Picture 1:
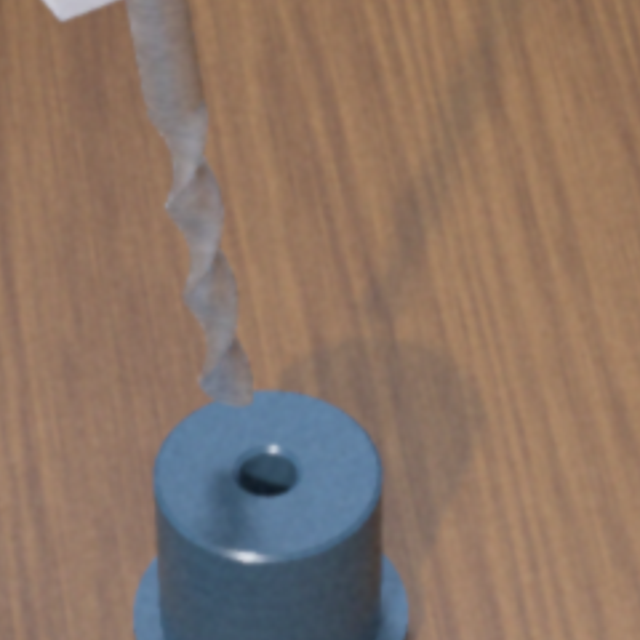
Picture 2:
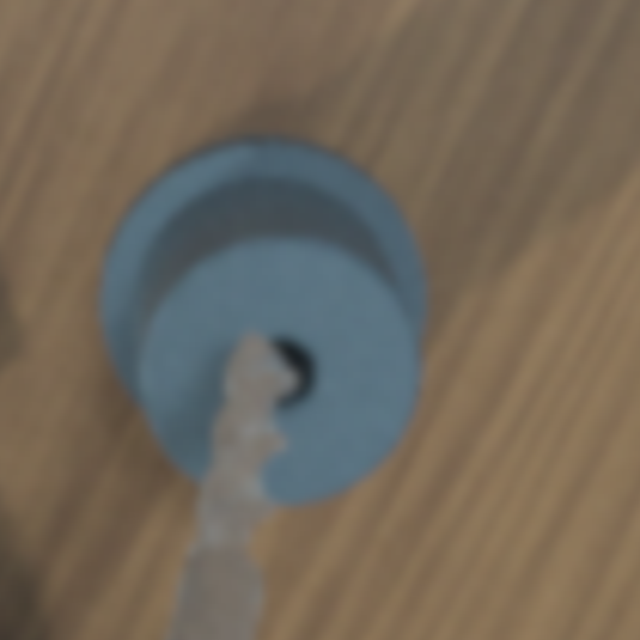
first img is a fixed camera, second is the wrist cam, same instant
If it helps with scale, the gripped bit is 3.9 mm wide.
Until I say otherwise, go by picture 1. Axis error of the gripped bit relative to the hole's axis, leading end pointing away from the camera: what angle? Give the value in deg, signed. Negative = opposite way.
6
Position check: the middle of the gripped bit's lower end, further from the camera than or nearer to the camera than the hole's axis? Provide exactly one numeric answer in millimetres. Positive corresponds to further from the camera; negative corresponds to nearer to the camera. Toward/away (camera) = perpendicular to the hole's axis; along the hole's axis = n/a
1.6
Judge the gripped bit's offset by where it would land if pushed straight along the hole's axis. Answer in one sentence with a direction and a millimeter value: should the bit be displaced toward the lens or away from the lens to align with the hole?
It should be displaced 1.6 mm toward the lens.
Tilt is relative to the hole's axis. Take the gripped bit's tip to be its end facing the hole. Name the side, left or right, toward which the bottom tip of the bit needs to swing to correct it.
left
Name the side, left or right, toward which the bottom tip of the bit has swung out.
right
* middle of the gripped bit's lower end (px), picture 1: [228, 394]
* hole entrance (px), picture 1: [267, 471]
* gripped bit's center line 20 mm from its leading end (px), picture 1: [196, 219]
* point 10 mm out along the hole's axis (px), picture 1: [265, 377]
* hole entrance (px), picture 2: [282, 375]
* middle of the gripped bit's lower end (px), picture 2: [265, 362]
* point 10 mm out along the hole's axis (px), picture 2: [295, 426]
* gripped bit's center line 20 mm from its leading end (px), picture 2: [240, 486]
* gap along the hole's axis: 6.6 mm
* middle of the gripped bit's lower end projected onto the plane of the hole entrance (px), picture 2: [257, 330]
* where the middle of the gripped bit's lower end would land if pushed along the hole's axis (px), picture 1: [229, 456]
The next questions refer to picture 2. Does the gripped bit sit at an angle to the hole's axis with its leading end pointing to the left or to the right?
right
